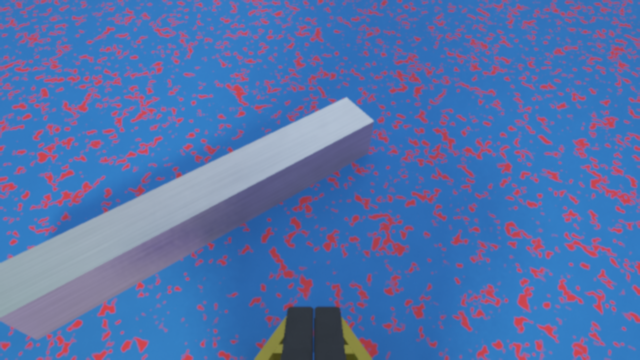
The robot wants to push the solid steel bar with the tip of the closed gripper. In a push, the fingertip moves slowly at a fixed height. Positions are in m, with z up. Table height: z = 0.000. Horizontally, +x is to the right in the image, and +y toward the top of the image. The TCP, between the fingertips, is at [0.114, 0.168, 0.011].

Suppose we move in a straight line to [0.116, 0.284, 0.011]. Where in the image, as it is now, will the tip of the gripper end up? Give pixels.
[319, 80]

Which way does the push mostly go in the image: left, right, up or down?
up

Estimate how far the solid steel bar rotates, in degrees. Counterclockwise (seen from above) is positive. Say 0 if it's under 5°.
27

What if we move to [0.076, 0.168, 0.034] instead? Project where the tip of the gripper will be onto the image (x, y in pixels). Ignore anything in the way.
[150, 305]
